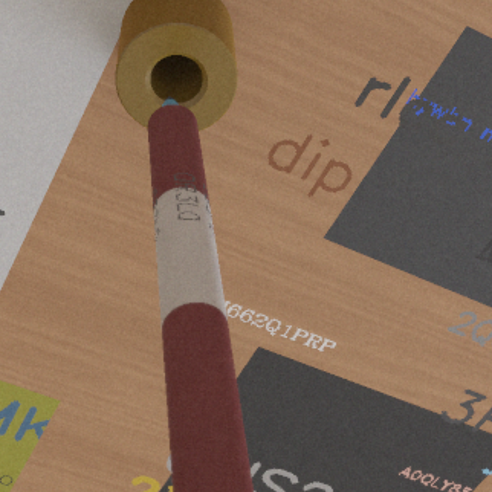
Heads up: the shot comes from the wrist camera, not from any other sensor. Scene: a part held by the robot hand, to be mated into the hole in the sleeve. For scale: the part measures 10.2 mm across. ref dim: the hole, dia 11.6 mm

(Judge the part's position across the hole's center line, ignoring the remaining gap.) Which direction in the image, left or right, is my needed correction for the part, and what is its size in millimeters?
Right, 1.5 mm

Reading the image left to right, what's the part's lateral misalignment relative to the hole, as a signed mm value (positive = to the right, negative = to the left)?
-1.5 mm

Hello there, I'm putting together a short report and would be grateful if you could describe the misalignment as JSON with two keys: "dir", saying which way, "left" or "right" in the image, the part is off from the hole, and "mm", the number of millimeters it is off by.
{"dir": "left", "mm": 1.5}

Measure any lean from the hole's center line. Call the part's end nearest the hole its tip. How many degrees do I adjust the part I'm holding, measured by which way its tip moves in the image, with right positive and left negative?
3°

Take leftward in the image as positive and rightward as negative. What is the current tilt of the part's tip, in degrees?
3°

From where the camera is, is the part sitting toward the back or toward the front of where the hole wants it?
back

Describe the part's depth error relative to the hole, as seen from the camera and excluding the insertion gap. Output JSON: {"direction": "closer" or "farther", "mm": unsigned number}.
{"direction": "farther", "mm": 1.4}

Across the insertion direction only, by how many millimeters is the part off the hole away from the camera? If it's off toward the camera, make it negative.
+1.4 mm
